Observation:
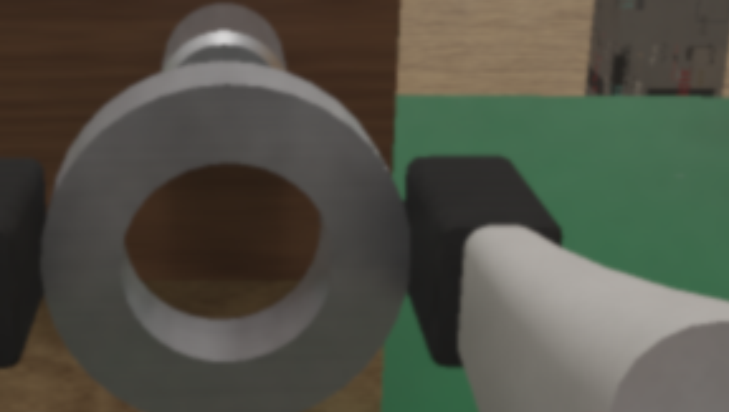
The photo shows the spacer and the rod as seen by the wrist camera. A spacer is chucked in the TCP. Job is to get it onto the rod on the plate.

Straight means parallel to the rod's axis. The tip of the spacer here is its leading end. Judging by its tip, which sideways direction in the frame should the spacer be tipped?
Right
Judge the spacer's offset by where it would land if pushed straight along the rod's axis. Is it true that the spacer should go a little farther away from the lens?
No
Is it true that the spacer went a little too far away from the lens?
Yes
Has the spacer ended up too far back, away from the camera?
Yes
